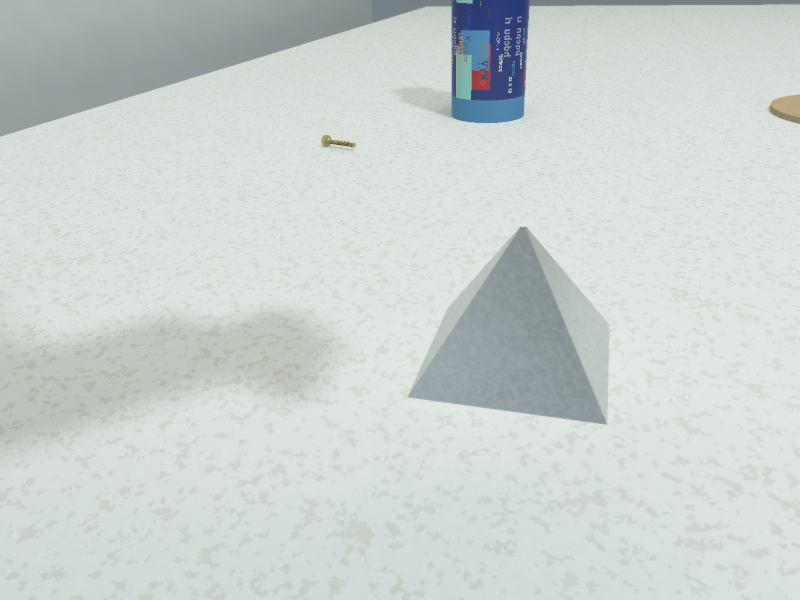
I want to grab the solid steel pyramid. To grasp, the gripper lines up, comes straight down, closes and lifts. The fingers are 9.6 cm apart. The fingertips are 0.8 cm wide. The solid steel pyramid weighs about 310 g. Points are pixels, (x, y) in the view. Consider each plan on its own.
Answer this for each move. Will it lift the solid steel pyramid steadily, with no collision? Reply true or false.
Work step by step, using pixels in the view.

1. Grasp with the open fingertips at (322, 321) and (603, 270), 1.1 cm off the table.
Way in: clear.
The fingers overlap it by 0.9 cm from their tips.
They meet a corner or a slope.
That's too steep for friction to hold.
Answer: false

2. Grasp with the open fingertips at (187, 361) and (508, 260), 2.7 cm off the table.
Way in: a finger hits the solid steel pyramid at (517, 258).
Answer: false
